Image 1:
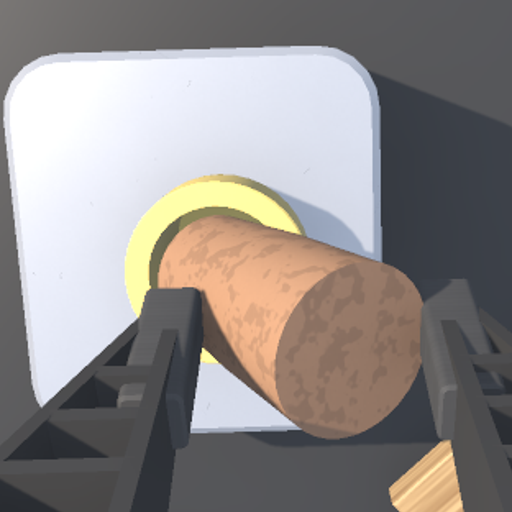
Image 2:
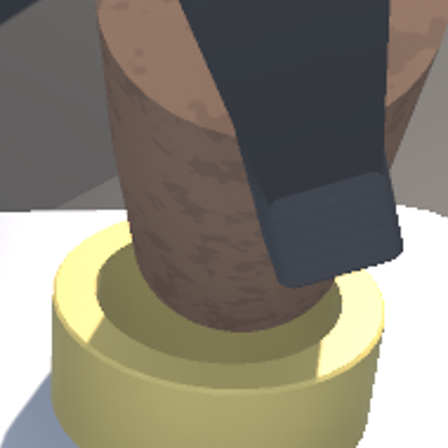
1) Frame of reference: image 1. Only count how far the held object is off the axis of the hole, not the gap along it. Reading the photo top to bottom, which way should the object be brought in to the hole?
Toward the bottom

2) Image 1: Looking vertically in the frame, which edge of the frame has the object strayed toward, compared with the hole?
The top edge

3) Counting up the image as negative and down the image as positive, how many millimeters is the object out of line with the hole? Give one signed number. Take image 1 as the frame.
-2 mm

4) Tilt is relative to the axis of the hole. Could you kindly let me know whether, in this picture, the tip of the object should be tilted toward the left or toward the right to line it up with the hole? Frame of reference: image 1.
The tip should be tilted toward the right.

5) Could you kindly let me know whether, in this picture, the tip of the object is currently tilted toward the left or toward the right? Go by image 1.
The tip is tilted toward the left.

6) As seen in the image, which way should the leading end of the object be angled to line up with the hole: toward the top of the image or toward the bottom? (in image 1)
bottom

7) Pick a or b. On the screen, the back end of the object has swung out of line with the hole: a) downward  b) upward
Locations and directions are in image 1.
a

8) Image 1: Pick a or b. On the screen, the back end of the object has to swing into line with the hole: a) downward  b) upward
b
